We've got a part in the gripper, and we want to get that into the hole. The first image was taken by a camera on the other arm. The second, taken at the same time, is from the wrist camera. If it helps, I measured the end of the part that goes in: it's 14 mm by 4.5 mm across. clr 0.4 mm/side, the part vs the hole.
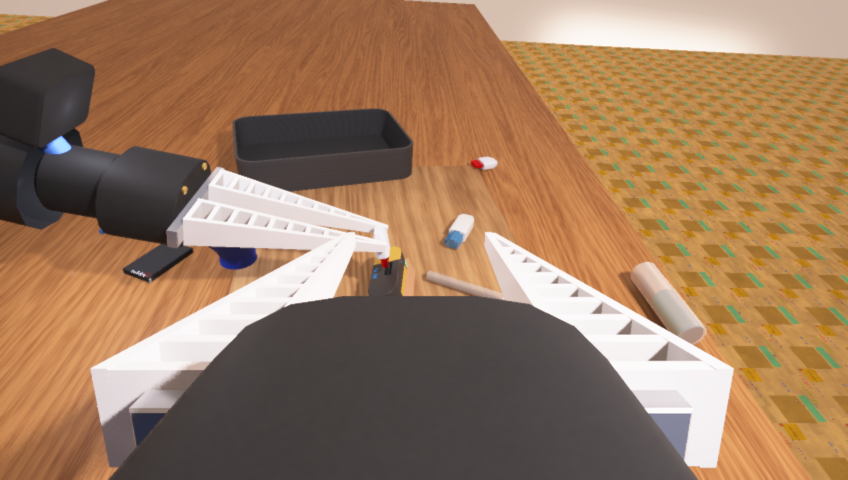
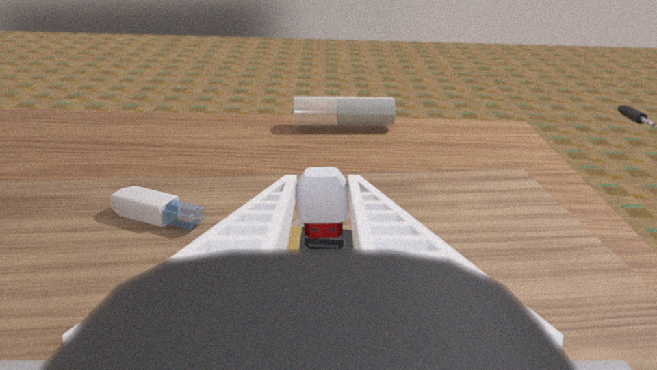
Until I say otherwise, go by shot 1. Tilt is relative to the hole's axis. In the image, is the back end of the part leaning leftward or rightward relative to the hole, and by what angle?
Rightward, 10°

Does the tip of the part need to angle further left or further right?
Further right

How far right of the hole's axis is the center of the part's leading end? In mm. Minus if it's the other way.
0.1

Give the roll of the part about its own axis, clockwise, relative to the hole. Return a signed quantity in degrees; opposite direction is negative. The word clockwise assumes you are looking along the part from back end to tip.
-4

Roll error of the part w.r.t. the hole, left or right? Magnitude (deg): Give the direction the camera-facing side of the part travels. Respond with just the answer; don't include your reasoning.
right, 4°
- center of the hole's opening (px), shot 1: [388, 268]
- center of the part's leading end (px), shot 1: [385, 262]
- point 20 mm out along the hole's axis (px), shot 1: [378, 247]
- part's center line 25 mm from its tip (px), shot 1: [379, 233]
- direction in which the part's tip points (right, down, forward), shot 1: [0.13, 0.84, 0.53]
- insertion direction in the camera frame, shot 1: [0.30, 0.79, 0.53]
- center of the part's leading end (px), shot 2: [323, 234]
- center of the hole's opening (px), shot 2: [323, 244]
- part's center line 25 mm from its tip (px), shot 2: [321, 178]
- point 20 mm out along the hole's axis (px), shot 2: [323, 208]
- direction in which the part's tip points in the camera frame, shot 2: [0.02, 0.81, 0.58]
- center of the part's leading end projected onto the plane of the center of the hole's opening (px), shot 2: [323, 244]
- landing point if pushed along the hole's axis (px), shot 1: [388, 268]

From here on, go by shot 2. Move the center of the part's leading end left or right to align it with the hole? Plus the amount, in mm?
0.0 mm
